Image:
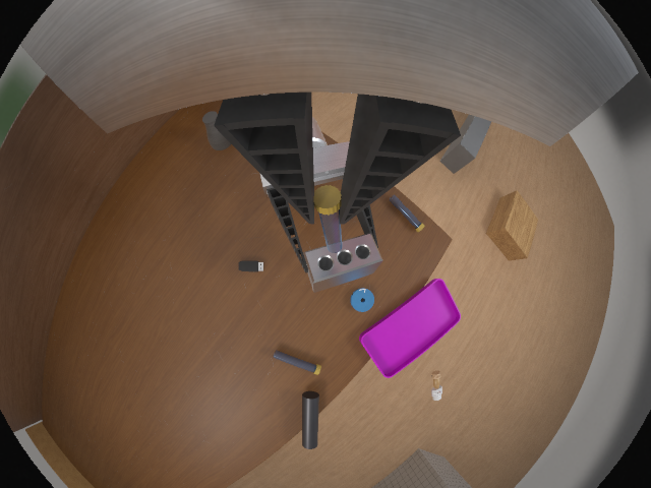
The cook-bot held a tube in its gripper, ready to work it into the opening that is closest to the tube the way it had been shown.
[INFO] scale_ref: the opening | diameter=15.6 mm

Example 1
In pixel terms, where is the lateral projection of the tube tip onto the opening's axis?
(327, 248)
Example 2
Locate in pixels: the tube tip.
(334, 246)
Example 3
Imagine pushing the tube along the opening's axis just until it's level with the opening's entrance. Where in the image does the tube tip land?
(332, 261)
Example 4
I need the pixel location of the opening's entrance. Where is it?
(325, 263)
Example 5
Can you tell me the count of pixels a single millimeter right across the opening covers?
0.9
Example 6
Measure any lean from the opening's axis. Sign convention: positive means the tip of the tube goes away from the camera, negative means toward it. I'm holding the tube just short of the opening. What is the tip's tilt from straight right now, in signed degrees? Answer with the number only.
2
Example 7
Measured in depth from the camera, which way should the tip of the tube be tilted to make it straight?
Toward the camera
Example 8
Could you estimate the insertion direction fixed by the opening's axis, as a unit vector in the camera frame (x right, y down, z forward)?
[-0.03, 0.40, 0.91]
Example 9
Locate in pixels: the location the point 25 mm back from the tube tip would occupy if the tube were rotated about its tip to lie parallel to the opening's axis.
(336, 234)
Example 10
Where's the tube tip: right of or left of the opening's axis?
Right
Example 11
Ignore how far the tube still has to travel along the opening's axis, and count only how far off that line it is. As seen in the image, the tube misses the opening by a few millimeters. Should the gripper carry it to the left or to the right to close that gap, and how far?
To the left, 7 mm
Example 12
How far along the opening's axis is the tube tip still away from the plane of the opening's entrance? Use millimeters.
Can't tell exactly from this far: roughly 20 to 46 mm. A closer look would help.
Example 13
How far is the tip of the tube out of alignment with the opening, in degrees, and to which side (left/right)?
7 degrees, right
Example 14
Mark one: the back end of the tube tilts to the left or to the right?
left
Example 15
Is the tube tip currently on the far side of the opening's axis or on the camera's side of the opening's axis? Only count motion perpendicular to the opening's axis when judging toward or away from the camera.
Far side
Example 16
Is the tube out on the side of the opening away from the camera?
Yes
